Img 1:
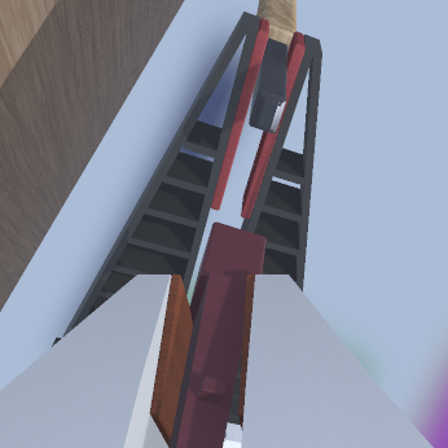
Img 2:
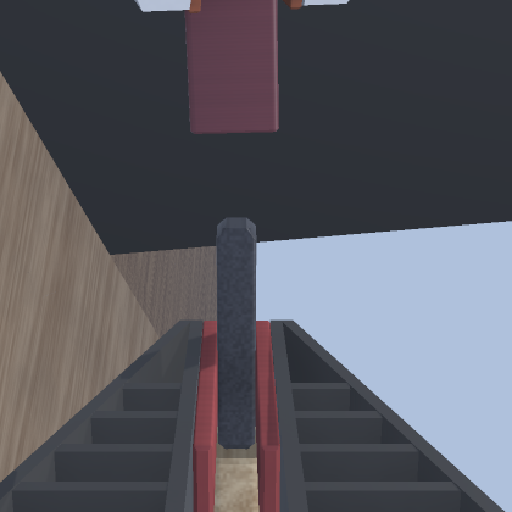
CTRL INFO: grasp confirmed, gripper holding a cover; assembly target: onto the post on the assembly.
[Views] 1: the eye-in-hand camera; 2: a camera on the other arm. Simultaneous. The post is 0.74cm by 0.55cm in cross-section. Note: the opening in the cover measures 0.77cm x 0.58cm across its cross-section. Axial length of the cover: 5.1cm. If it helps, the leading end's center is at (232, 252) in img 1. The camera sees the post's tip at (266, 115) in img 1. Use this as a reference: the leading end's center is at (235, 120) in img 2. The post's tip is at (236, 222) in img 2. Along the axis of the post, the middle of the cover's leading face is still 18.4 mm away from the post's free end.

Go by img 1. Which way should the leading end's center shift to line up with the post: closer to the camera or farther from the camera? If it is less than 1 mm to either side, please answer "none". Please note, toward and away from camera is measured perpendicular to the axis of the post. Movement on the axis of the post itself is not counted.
Closer
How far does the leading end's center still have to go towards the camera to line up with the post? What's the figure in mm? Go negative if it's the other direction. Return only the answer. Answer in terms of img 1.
19.0
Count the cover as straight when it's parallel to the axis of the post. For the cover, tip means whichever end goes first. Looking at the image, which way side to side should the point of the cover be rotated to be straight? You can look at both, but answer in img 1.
Left
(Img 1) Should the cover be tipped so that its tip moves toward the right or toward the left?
Its tip should move toward the left.
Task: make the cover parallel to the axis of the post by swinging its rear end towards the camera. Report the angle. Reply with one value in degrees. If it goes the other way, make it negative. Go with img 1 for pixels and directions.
1
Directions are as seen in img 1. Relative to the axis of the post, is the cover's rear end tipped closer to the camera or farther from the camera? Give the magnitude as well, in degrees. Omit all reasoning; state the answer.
Farther, 1 degree
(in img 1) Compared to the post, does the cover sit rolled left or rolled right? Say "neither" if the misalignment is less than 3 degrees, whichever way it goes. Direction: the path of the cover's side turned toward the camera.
neither
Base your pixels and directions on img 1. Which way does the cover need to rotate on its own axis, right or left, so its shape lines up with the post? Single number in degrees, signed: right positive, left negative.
-1
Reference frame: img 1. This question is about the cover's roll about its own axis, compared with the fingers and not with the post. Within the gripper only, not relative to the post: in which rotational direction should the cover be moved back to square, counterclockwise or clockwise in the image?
Counterclockwise
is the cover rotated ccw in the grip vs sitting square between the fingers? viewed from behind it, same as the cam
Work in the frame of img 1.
no
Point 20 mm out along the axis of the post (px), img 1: (262, 166)
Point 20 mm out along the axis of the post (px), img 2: (236, 78)
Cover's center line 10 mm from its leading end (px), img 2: (232, 33)
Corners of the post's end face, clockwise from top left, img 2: (223, 216), (249, 216), (250, 228), (222, 228)
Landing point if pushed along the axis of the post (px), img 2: (235, 270)
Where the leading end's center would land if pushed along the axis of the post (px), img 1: (239, 200)
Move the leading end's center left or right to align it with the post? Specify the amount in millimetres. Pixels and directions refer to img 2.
Right, 0.1 mm
